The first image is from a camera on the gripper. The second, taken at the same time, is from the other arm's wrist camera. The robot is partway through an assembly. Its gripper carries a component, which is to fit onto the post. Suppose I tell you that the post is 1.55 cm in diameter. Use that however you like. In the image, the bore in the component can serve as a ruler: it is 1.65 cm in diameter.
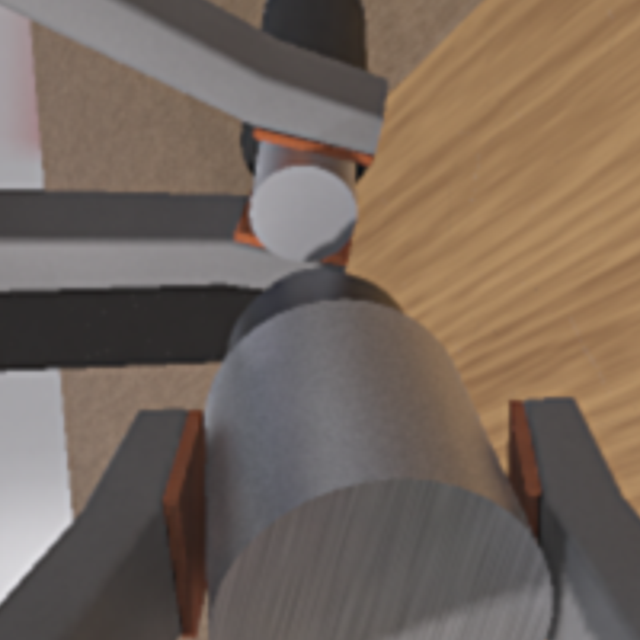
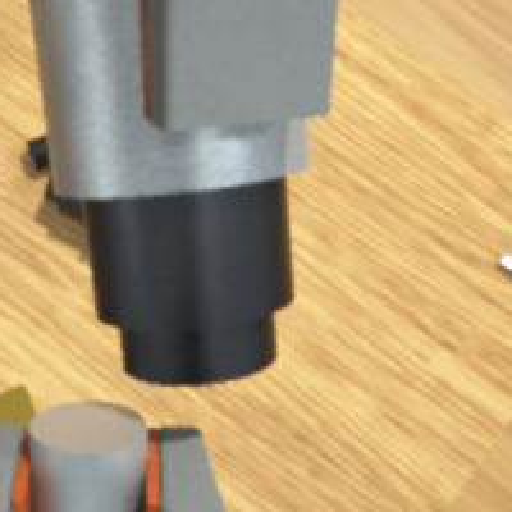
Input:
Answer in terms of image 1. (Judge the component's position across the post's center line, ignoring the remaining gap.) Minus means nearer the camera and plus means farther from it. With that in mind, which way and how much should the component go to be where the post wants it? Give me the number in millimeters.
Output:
-15 mm

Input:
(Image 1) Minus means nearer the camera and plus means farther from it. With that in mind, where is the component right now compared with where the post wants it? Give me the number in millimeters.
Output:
+15 mm

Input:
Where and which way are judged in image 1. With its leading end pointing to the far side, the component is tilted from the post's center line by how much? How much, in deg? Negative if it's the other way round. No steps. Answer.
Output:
6

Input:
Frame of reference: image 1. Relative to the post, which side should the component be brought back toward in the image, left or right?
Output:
Left

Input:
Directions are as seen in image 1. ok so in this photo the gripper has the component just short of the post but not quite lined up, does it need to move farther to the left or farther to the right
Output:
farther to the left

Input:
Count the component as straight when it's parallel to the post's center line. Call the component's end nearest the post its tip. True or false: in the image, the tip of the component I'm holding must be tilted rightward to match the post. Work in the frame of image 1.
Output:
True

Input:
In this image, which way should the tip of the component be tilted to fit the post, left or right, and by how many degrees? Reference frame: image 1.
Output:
Right, 6 degrees

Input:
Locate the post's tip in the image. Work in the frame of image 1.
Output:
(303, 215)

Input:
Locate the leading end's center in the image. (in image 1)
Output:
(316, 332)

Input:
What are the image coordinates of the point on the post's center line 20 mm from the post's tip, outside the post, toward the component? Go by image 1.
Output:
(300, 283)

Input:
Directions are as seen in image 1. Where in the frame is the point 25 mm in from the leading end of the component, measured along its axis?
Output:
(336, 419)

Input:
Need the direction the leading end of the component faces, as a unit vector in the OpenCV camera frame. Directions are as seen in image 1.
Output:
[-0.16, -0.39, 0.91]

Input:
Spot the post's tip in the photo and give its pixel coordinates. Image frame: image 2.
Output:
(88, 425)

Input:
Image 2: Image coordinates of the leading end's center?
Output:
(200, 361)

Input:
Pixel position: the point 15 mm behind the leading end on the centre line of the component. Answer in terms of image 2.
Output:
(189, 251)

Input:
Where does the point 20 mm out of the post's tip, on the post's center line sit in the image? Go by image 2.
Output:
(87, 280)

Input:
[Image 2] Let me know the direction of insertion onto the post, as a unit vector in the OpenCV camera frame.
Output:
[-0.01, 0.94, 0.34]

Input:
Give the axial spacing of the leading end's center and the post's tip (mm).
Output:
7

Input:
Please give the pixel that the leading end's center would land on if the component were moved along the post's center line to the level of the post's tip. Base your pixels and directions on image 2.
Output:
(198, 410)

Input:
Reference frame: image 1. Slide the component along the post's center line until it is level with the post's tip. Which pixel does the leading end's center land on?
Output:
(317, 307)
